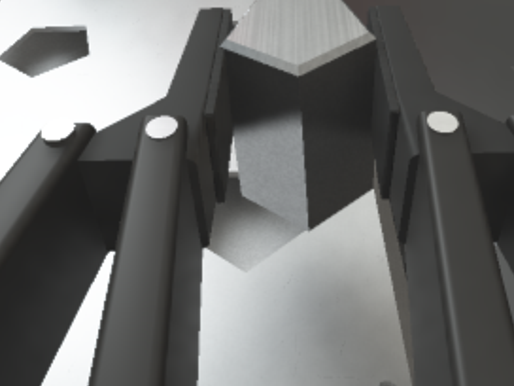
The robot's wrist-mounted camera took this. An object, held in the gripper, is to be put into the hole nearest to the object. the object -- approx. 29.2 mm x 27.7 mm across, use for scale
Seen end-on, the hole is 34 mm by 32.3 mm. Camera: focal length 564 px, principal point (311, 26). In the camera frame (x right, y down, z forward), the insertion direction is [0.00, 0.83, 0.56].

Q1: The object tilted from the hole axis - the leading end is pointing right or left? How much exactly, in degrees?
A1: 2 degrees right
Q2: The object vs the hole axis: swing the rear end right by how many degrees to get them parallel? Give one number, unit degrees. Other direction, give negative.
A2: 2
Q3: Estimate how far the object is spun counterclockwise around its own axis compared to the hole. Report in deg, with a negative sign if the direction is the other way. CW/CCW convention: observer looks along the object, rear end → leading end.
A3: -2
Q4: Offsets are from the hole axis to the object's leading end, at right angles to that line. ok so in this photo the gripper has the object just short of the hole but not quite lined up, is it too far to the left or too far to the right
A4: too far to the right
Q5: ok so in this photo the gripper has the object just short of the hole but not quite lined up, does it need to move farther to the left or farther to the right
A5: farther to the left
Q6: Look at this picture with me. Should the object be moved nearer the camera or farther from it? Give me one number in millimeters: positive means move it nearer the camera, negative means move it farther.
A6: -12.0 mm
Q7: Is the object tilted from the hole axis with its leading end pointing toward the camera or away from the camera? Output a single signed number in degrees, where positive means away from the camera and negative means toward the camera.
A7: -3
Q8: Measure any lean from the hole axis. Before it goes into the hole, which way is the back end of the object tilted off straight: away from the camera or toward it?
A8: The back end is tilted 3° away from the camera.
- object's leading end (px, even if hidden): (307, 179)
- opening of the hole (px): (247, 211)
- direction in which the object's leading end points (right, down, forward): [0.04, 0.86, 0.52]
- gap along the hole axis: 25.2 mm
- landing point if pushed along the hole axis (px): (307, 246)
